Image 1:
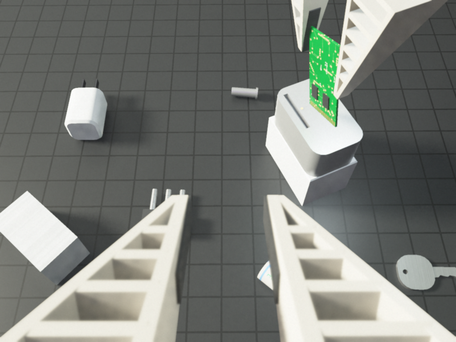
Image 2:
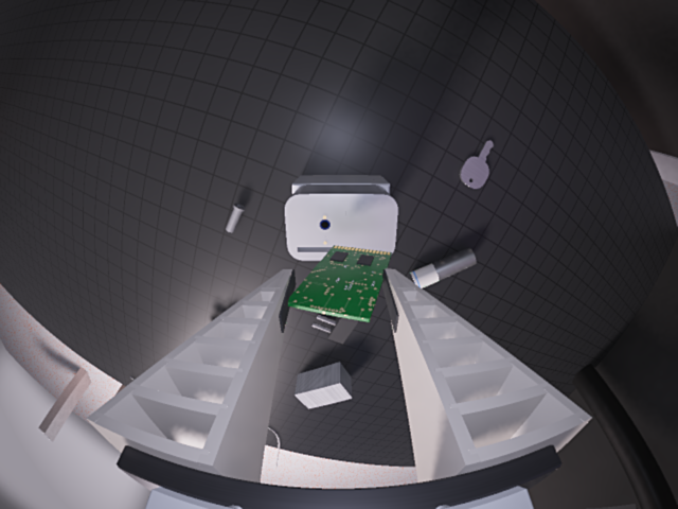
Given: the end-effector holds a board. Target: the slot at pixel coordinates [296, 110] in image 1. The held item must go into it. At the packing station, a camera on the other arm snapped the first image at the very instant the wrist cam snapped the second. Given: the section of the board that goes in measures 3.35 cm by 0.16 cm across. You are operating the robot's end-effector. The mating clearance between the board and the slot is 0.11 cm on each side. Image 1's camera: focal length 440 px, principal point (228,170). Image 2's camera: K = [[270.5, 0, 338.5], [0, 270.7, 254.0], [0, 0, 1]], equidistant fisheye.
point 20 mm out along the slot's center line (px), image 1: (300,93)
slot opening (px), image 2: (325,249)
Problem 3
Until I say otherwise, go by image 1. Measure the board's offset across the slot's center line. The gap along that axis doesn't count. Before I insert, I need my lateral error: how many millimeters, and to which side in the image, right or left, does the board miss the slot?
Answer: 19.4 mm, right
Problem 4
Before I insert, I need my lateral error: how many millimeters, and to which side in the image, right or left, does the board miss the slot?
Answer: 19.4 mm, right
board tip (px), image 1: (322,114)
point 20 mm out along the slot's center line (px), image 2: (323,264)
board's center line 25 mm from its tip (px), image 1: (323,84)
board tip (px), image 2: (362,249)
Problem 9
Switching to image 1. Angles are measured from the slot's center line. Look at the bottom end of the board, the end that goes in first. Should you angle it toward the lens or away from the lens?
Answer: away
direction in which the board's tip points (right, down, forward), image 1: [0.13, 0.72, 0.68]
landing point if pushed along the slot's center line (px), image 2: (360,239)
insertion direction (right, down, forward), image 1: [0.00, 0.51, 0.86]
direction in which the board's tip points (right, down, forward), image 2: [0.30, -0.40, 0.87]
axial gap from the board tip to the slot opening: 16.1 mm
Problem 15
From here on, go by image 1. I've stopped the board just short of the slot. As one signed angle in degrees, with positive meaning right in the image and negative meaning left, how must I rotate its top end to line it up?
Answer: 11°
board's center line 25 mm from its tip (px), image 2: (350,269)
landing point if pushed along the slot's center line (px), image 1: (318,128)
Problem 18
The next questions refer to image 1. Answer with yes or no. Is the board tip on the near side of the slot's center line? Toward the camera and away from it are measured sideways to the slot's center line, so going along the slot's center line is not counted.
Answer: yes
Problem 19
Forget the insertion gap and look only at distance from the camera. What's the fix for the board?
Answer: Move it away from the camera.
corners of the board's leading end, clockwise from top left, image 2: (333,244), (391,252), (391,254), (333,247)
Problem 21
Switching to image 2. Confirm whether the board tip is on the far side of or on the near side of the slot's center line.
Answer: near side
